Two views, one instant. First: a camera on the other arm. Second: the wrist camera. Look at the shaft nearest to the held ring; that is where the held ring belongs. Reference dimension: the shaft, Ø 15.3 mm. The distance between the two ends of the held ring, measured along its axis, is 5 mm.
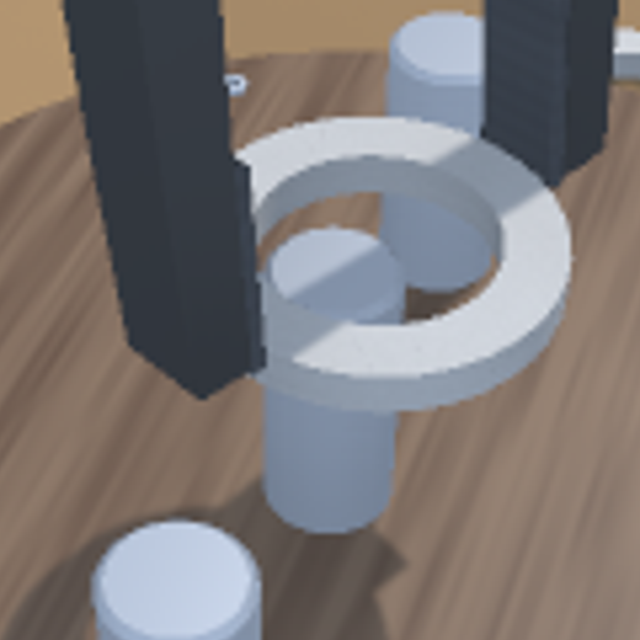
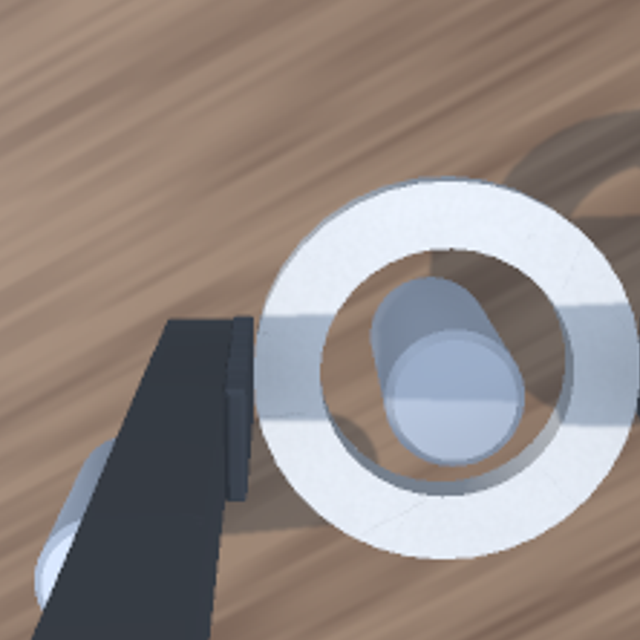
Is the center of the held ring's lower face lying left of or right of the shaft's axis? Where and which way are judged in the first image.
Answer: Right
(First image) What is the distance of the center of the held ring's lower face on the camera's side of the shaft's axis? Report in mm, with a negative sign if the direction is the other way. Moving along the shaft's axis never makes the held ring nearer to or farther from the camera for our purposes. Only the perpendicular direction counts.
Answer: 2.1
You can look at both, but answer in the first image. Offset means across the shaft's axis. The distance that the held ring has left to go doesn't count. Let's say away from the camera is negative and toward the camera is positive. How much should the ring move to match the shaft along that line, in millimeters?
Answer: -2.1 mm
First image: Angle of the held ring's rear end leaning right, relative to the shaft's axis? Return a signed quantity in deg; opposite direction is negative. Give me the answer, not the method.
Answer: 0
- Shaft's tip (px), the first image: (334, 269)
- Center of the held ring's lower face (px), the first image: (375, 273)
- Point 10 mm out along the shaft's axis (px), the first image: (336, 197)
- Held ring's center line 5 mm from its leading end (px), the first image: (377, 238)
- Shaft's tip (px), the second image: (455, 400)
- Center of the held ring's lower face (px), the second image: (442, 363)
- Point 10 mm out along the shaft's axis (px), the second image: (465, 424)
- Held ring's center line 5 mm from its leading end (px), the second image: (446, 373)
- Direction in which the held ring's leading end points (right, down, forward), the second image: [0.00, -0.17, 0.98]
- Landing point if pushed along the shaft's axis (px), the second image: (441, 359)
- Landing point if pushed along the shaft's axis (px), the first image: (375, 284)
